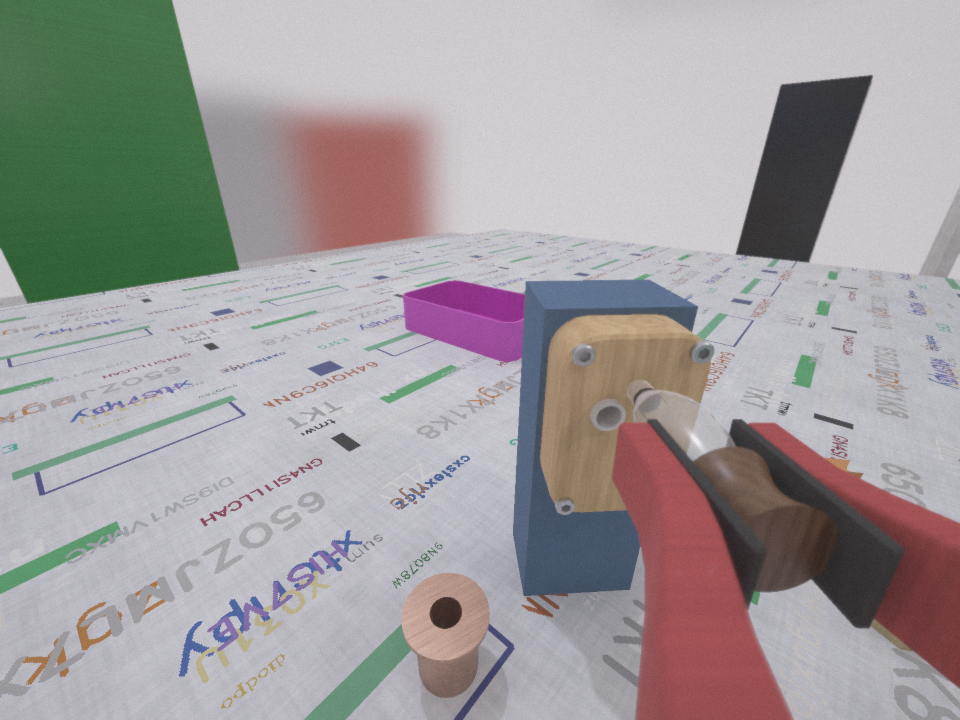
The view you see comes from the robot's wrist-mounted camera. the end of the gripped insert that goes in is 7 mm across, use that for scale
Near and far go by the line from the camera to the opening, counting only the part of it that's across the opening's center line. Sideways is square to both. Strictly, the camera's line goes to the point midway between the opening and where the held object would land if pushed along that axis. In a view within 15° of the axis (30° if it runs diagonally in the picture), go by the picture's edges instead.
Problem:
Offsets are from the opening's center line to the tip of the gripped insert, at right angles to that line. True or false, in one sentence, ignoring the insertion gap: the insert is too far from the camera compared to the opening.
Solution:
False, it is not too far from the camera.
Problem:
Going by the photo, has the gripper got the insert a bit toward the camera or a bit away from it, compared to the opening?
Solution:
A bit toward the camera, 4.0 mm.
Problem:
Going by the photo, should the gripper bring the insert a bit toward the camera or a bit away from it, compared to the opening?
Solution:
A bit away from the camera, 4.0 mm.
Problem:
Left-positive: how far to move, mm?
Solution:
11.7 mm
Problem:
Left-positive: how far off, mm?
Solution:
-11.7 mm
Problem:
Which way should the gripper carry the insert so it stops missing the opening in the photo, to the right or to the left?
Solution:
It should carry it to the left.
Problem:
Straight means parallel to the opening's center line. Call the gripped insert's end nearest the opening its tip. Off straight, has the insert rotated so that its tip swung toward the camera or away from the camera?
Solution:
Away from the camera
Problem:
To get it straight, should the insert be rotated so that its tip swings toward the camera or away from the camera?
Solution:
Toward the camera
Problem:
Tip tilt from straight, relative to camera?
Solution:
6.2° away from the camera.
